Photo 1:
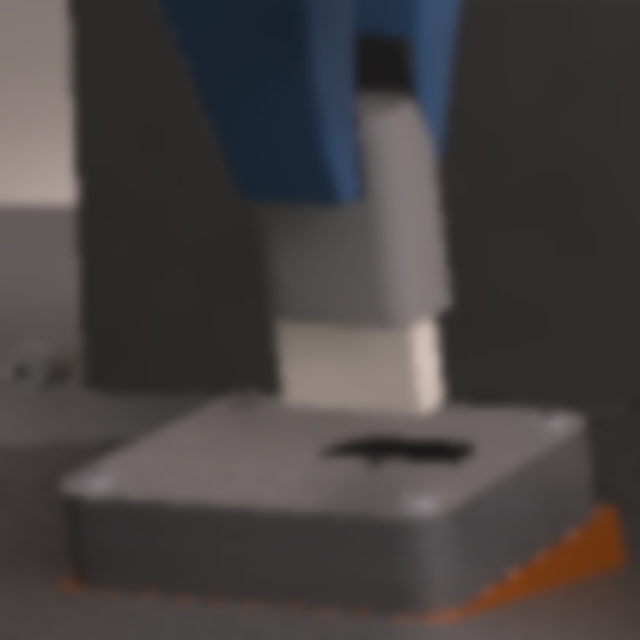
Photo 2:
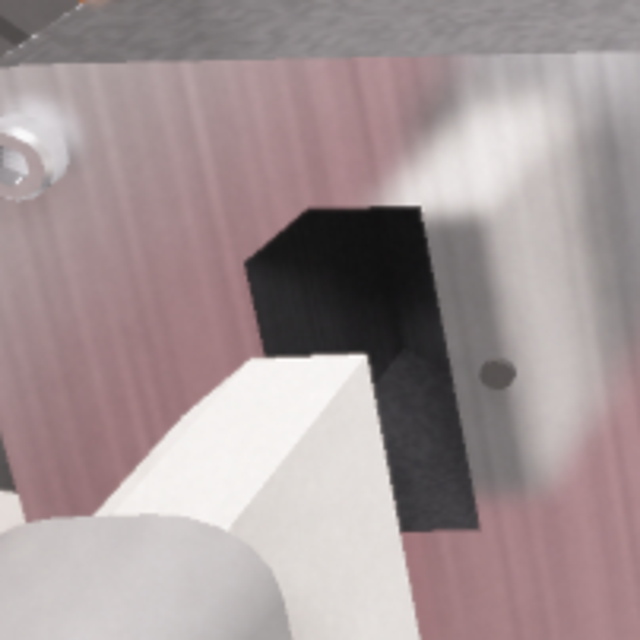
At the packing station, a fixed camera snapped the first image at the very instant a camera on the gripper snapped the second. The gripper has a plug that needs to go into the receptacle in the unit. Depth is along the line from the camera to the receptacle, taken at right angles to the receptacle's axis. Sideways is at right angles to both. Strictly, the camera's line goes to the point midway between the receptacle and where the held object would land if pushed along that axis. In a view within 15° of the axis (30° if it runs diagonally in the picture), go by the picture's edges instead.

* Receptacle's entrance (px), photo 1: [403, 449]
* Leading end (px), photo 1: [371, 399]
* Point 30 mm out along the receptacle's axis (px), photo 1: [380, 246]
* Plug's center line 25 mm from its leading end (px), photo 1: [350, 231]
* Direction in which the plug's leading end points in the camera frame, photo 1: [0.05, 0.92, 0.39]
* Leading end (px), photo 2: [307, 526]
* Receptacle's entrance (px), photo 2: [360, 375]
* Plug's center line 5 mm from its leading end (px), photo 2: [257, 594]
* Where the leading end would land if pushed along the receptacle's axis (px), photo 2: [374, 437]
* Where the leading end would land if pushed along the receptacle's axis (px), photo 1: [376, 447]

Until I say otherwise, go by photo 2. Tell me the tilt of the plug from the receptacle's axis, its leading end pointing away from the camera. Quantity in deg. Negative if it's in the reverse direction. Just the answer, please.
+2

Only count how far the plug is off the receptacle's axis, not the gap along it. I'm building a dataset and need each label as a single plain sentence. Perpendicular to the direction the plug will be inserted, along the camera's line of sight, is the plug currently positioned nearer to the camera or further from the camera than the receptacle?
It is positioned further from the camera.

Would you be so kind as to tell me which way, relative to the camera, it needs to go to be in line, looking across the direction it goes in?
Toward the camera

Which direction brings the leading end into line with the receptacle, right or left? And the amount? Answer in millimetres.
Left, 3 mm
